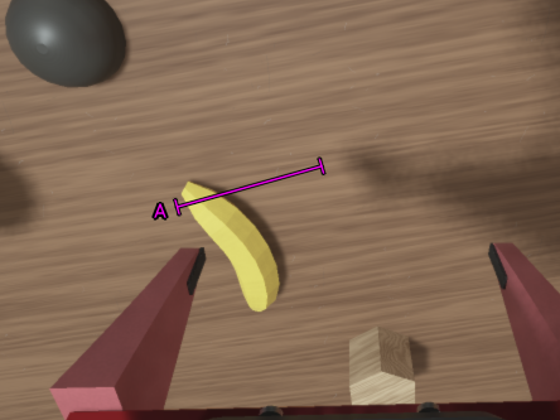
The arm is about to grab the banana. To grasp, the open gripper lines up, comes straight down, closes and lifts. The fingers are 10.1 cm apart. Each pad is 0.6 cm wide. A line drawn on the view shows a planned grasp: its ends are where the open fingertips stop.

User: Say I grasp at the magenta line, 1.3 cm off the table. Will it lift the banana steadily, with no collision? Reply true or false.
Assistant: false
